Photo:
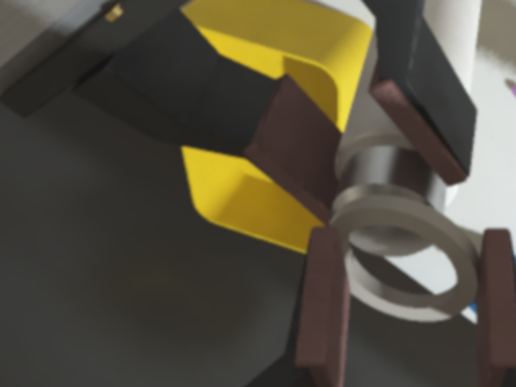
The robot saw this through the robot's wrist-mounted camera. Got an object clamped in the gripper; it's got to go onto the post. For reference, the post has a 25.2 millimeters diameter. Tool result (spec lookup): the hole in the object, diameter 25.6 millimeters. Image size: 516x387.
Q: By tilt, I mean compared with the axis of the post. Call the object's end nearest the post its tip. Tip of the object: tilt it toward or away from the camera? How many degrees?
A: Toward, 4.1°
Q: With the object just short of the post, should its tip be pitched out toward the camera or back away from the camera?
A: Out toward the camera
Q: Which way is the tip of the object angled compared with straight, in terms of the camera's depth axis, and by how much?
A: Away from the camera, 4.1°
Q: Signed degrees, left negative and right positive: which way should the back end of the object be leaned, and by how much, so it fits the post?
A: +10.9°
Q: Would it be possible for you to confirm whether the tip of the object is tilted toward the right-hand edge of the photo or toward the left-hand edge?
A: It is tilted toward the right-hand edge.
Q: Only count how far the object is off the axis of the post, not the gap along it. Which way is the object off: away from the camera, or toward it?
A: toward
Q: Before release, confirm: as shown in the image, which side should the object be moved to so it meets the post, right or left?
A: Left
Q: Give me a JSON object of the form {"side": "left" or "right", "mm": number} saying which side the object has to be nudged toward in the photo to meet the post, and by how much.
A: {"side": "left", "mm": 5}
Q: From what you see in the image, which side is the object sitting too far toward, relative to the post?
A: The right
